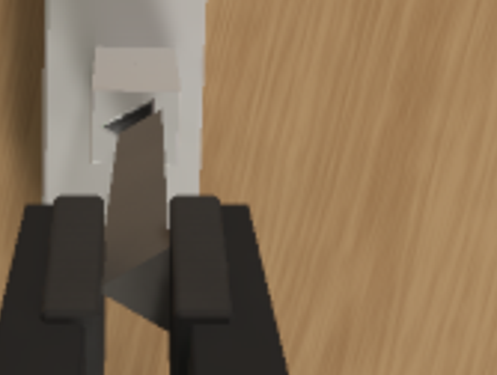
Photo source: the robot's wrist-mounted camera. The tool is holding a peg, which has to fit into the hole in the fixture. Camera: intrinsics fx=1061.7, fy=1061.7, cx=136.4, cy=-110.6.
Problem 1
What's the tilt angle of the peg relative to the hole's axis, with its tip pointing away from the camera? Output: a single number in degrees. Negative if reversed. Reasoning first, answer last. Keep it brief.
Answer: Tip at (147, 134)
50 mm back along its center line: (146, 206)
If it were straight, that would be at (152, 261)
The difference has a component of 52.9 px towards the camera
At about 6.32 px/mm, that's 52.9 / 6.32 = 8.4 mm
Its tail end leans asin(8.4 / 50) = 10° that way, so its tip points away from the camera
=> 10
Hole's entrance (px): (135, 127)
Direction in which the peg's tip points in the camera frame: [0.01, 0.01, 1.00]
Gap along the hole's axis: 2.4 mm
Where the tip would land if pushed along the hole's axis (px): (147, 129)
